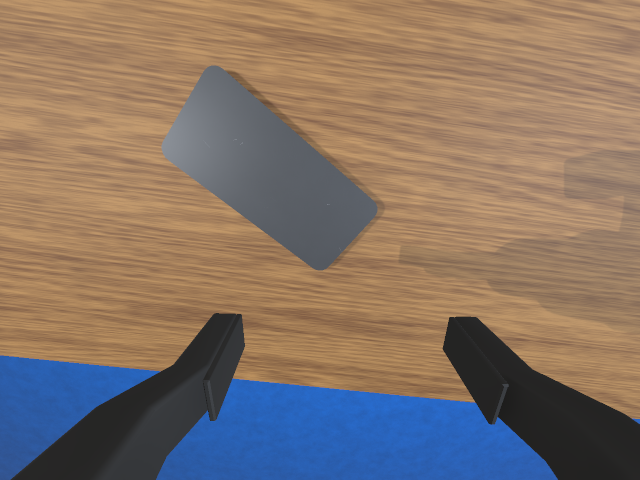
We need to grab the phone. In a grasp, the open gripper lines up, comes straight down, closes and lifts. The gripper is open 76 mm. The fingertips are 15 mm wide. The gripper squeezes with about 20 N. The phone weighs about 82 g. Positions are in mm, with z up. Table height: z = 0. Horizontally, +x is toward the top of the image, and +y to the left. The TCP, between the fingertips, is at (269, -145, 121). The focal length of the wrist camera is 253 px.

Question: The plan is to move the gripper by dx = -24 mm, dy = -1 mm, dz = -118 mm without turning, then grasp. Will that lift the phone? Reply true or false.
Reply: false

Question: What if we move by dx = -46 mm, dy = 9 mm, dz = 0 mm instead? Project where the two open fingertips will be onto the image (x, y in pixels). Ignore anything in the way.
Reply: (234, 417) and (408, 419)

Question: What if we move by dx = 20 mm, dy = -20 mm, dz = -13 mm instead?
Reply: (299, 267) and (488, 270)

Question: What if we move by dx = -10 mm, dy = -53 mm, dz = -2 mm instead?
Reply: (381, 347) and (573, 350)

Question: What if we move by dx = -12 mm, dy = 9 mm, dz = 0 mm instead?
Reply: (223, 355) and (416, 357)
